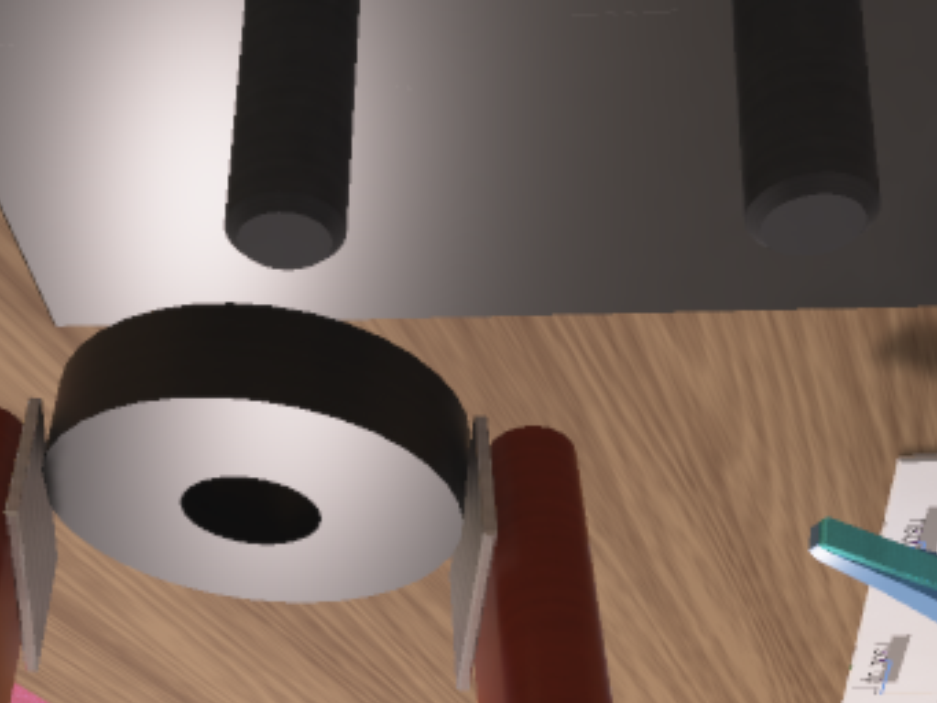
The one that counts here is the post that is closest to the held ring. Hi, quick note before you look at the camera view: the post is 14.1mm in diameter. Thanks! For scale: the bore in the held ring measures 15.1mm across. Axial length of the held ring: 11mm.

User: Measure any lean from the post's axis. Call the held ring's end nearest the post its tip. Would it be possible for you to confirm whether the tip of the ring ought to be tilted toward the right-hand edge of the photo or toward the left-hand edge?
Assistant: It ought to be tilted toward the left-hand edge.
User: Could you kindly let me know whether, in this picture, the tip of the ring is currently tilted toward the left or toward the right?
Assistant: The tip is tilted toward the right.
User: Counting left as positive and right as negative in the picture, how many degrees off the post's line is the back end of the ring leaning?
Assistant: 3°
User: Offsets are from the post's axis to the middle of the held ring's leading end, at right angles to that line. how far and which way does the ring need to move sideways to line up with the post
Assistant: 0.8 mm right
